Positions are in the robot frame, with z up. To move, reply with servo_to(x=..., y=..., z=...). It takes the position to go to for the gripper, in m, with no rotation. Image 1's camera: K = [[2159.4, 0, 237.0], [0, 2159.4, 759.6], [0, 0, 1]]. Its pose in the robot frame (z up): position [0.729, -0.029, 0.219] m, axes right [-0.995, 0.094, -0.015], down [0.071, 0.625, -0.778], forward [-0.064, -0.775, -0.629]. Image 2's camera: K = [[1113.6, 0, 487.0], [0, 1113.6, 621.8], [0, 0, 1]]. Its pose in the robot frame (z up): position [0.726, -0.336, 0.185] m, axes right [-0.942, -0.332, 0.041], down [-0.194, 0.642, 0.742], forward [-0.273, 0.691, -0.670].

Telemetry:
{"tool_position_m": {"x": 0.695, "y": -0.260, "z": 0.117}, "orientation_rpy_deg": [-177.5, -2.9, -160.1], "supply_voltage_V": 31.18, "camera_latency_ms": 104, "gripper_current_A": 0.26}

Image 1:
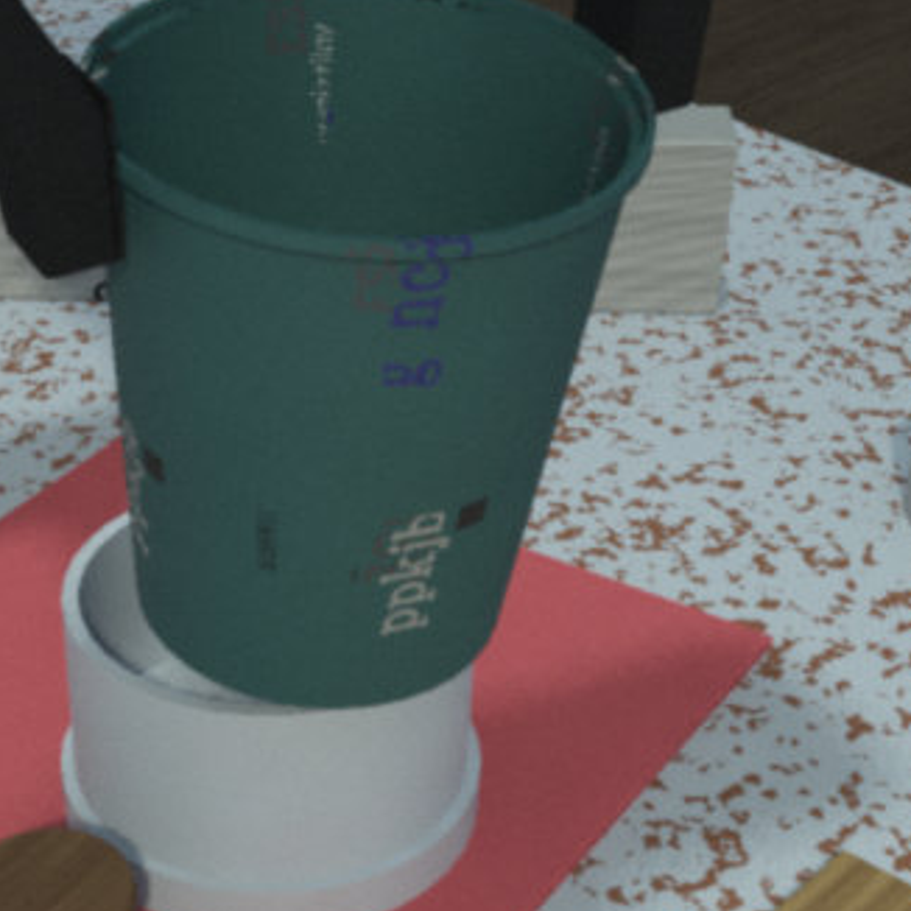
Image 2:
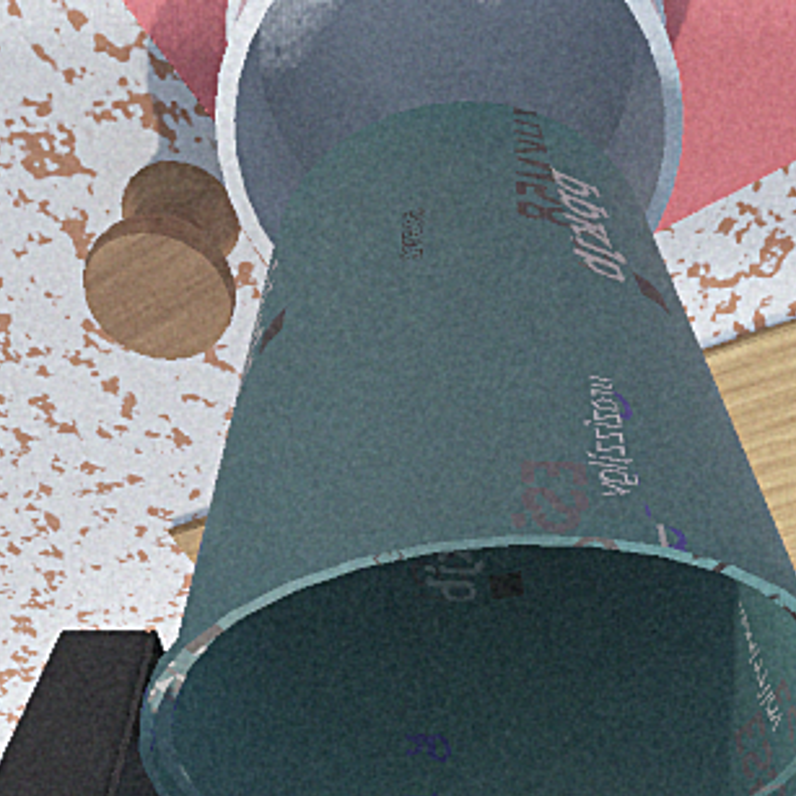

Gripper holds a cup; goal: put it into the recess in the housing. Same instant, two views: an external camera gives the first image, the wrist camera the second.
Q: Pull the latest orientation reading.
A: [-177.5, -2.9, -160.1]

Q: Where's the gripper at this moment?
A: {"x": 0.695, "y": -0.260, "z": 0.117}

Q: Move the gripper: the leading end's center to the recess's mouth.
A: servo_to(x=0.700, y=-0.272, z=0.109)

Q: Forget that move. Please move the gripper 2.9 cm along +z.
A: servo_to(x=0.695, y=-0.260, z=0.146)
